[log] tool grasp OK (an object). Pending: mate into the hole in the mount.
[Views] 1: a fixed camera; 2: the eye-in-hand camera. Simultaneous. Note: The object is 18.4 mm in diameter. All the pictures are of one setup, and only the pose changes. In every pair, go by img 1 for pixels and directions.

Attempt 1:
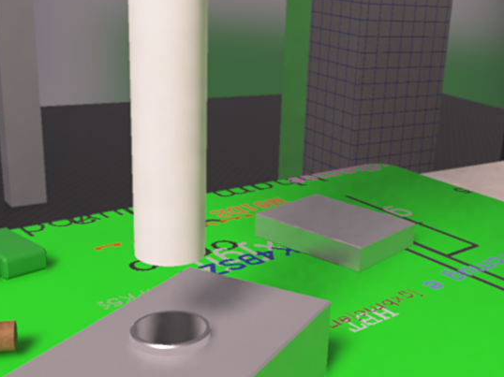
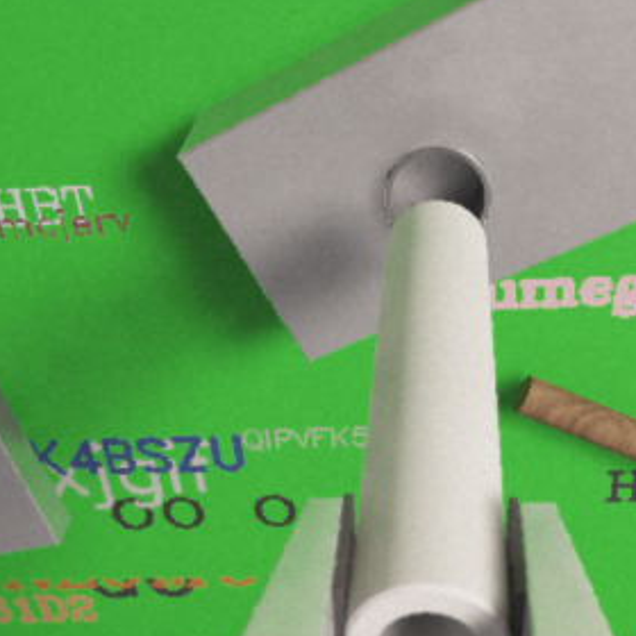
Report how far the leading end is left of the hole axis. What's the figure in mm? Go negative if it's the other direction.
0.0

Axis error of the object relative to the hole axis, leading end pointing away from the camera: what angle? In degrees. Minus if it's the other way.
0
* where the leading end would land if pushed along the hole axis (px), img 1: [171, 327]
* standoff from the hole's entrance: 22.7 mm

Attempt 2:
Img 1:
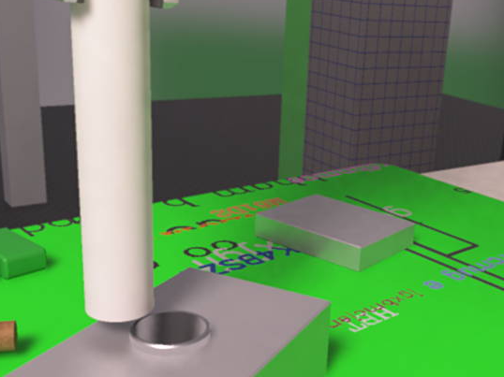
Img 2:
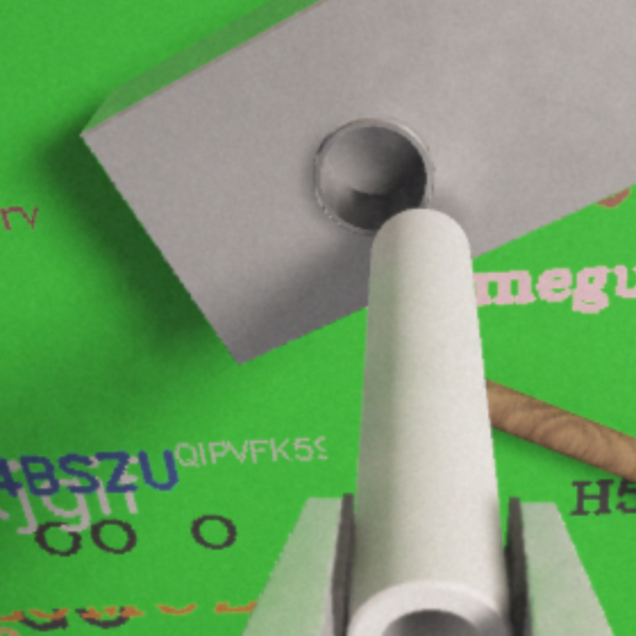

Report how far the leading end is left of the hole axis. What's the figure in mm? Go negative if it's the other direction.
13.6

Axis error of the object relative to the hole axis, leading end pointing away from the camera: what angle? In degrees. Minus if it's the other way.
0
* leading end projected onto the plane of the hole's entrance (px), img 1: [120, 316]
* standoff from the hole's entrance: 3.2 mm

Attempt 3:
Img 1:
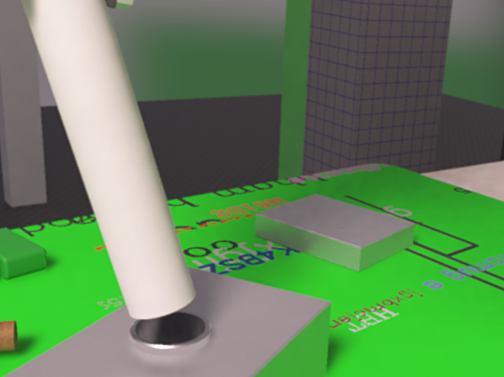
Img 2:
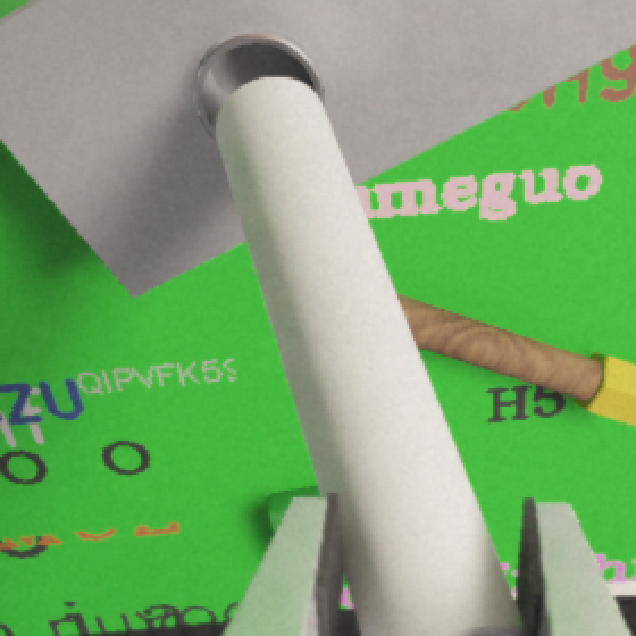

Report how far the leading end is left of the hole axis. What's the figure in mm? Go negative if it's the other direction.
2.1

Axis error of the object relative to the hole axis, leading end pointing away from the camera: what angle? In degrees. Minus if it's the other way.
-5
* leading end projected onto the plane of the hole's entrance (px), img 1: [163, 327]
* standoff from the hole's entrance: 7.6 mm

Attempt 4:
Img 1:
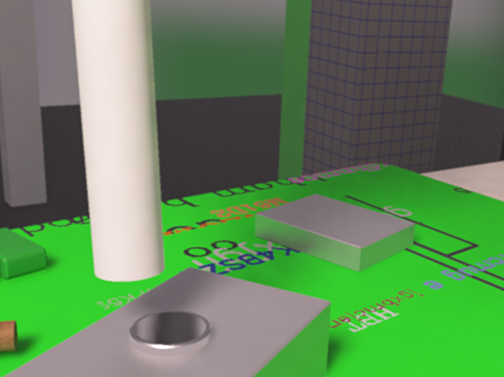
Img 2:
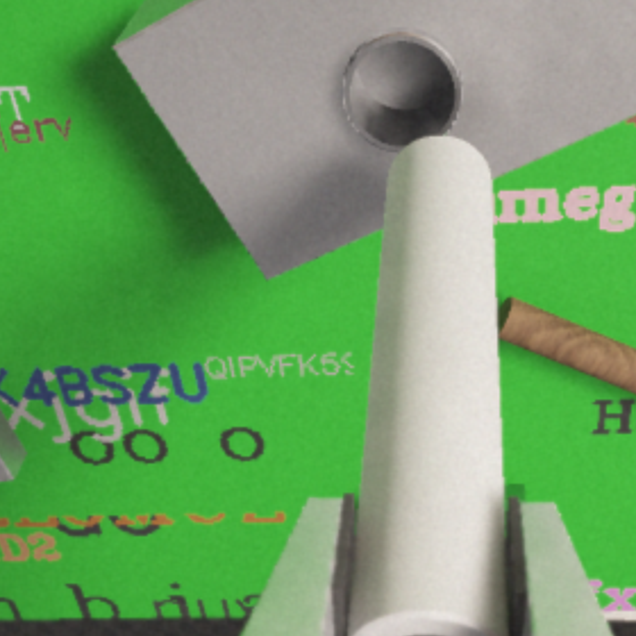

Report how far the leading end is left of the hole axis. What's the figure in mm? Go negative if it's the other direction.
10.6

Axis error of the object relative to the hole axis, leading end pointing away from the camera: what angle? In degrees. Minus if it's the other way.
-5
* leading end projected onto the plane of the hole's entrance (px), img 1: [131, 320]
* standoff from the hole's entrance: 15.6 mm

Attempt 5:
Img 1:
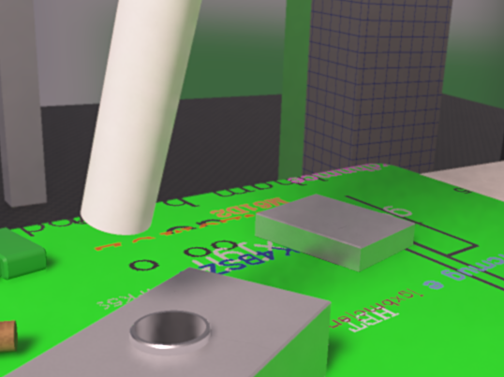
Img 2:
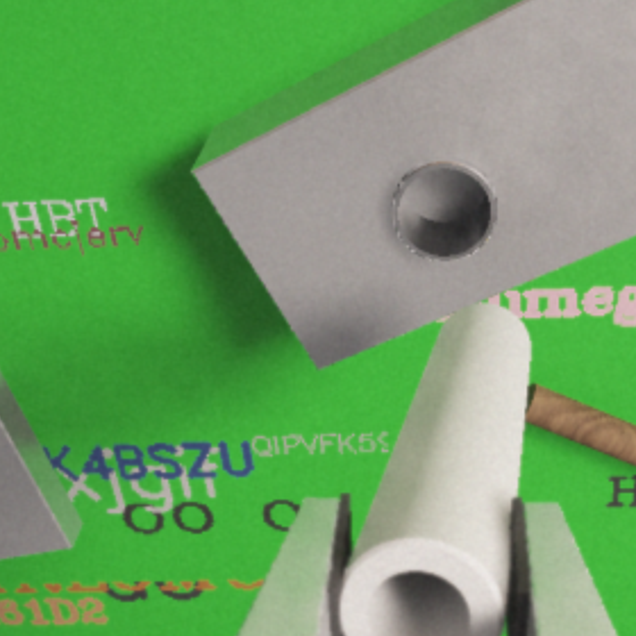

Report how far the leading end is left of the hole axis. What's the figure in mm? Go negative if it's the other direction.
13.8

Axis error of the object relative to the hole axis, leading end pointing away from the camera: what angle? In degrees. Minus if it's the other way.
10
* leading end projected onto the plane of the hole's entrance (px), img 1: [119, 313]
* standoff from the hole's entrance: 29.7 mm
